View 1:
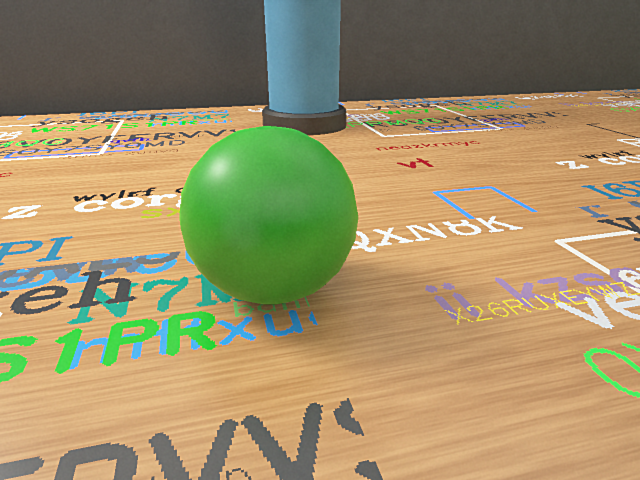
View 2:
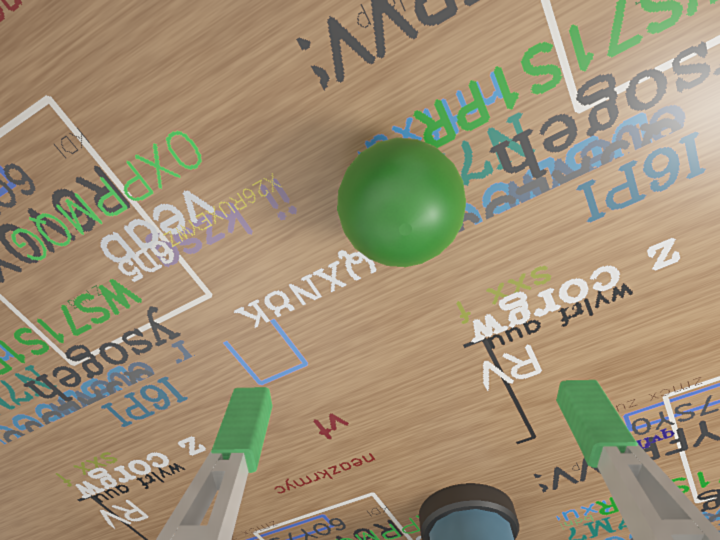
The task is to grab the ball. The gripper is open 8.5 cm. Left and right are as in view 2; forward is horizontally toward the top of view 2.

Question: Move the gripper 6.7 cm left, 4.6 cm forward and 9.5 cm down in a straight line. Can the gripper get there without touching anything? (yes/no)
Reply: yes
